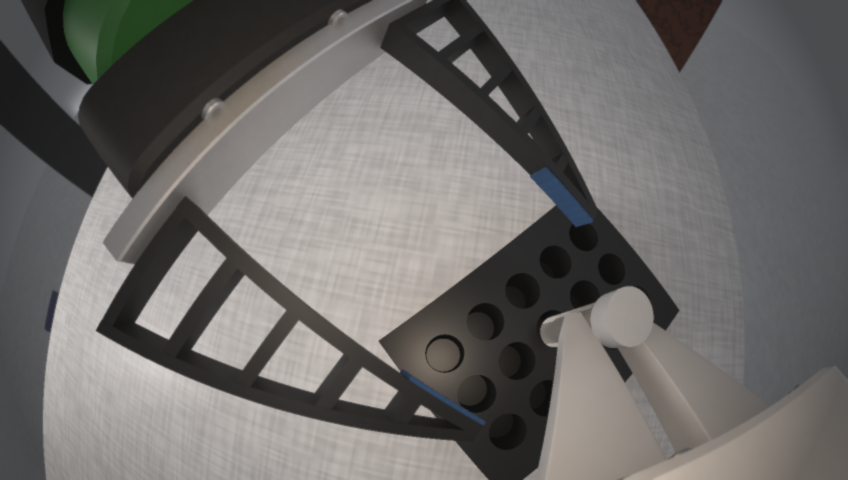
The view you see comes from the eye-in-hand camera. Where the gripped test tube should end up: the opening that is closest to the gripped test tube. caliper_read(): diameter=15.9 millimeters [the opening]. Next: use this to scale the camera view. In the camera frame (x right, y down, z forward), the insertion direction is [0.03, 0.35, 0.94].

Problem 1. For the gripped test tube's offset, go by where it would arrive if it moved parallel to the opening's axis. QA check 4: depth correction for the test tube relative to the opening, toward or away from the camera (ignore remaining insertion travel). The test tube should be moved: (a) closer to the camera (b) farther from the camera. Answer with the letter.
b

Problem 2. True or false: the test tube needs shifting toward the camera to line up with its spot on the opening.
False

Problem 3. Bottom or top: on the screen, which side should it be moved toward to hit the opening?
top

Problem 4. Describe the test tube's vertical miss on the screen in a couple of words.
Too far down

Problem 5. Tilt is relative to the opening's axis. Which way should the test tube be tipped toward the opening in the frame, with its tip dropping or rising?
dropping

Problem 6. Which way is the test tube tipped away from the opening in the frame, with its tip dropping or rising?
rising
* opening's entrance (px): (553, 328)
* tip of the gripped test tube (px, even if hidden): (554, 331)
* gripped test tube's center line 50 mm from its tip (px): (620, 318)
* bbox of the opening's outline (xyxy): [536, 310, 570, 346]
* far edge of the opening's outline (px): (569, 322)
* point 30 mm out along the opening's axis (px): (584, 317)
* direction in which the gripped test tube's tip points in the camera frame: [0.03, 0.30, 0.95]
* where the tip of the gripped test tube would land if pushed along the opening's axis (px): (547, 333)
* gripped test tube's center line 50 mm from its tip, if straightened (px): (619, 309)
